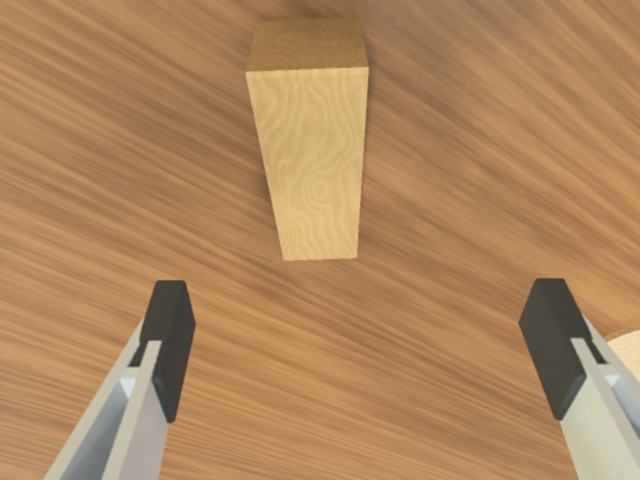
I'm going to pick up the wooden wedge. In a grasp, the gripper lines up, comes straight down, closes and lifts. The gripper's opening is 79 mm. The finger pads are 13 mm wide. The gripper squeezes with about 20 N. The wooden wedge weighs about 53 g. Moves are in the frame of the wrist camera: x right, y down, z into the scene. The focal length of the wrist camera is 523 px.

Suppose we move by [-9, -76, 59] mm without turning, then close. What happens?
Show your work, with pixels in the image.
Open fingertips: [206, 64] and [432, 64]
Their height above the table: 8 mm
Way in: clear.
The fingers overlap it by 32 mm from their tips.
Width at the pads: 34 mm
Once gripped, the pads press on it head-on.
Weight: about 53 g
Center of mass: [313, 140], 27 mm horizontally from the middle of where it's gripped
The pads can hold that.
Answer: It's held firmly, and lifts cleanly.
